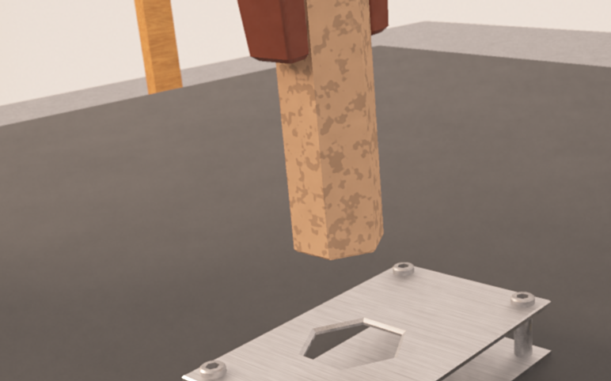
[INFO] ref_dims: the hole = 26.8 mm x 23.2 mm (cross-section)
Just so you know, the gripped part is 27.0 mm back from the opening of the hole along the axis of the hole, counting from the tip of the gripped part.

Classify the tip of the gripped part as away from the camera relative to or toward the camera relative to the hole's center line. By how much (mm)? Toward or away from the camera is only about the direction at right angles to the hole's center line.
away, 0.2 mm
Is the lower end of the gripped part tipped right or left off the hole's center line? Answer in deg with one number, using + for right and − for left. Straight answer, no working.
0
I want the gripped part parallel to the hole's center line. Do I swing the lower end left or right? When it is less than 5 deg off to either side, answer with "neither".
neither
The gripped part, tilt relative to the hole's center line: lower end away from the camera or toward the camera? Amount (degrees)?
0 deg
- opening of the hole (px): (353, 342)
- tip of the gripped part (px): (339, 244)
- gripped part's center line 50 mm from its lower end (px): (323, 38)
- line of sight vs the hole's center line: 63 deg
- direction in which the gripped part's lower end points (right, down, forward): [0.07, 0.94, 0.34]
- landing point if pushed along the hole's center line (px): (348, 342)
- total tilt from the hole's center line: 0 deg
